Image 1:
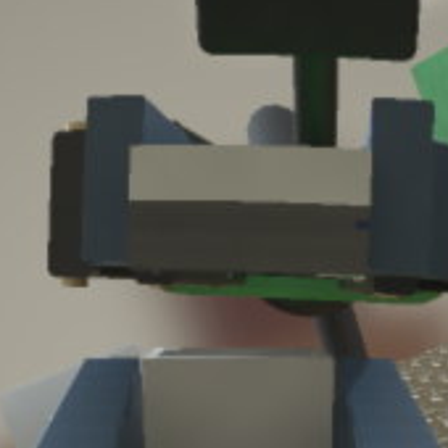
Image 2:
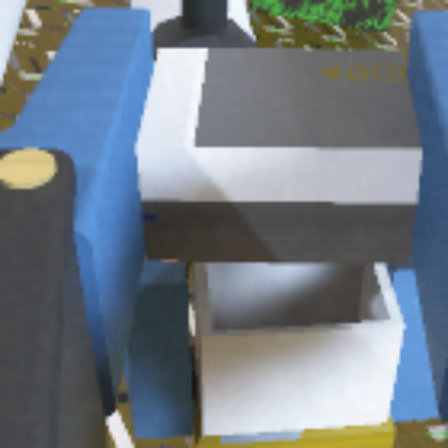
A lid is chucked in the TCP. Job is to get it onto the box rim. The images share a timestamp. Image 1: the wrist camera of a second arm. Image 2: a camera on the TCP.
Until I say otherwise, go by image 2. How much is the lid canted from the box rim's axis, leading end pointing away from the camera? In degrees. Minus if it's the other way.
0
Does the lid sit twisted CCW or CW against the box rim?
It sits twisted 8° CW.
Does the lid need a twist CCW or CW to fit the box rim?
It needs an 8° twist CCW.
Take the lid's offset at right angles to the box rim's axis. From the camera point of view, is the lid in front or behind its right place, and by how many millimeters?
Behind, 1.9 mm
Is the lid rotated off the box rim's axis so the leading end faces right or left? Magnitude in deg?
right, 2 deg
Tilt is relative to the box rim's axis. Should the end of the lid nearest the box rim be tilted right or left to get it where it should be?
left
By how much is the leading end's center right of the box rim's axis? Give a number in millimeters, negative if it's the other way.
-2.4
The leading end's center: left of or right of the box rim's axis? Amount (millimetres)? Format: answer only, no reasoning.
left, 2.4 mm
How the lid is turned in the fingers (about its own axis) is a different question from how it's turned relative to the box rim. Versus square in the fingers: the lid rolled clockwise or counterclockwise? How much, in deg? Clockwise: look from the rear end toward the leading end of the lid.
0 deg
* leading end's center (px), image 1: (254, 274)
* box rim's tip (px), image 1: (238, 352)
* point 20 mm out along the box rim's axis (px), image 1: (238, 197)
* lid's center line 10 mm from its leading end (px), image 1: (257, 195)
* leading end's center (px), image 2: (278, 206)
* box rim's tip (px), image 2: (294, 285)
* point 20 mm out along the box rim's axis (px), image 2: (305, 142)
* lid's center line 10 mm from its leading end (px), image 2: (279, 131)
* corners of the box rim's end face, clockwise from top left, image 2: (193, 248), (376, 239), (404, 325), (201, 337)
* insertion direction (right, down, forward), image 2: [-0.05, 0.84, 0.54]
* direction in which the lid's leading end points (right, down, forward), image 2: [-0.01, 0.84, 0.54]
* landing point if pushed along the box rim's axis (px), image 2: (275, 274)
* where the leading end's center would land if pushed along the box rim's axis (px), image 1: (254, 354)
